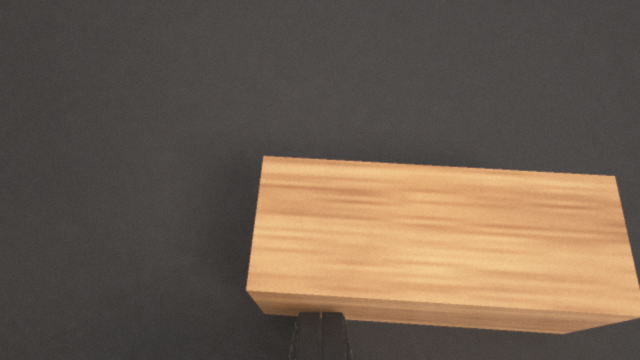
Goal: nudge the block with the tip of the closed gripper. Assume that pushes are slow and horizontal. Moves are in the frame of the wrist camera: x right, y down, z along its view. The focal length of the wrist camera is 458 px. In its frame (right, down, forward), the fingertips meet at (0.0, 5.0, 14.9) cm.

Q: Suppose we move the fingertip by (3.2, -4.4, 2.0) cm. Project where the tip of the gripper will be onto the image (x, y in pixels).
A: (408, 196)

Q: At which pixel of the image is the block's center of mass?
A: (423, 251)

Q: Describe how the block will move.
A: It slides, and turns clockwise by about 40° (seen from above).

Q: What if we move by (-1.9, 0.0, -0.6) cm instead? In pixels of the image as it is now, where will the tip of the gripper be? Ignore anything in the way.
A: (259, 340)

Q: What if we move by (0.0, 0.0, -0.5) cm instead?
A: (320, 339)
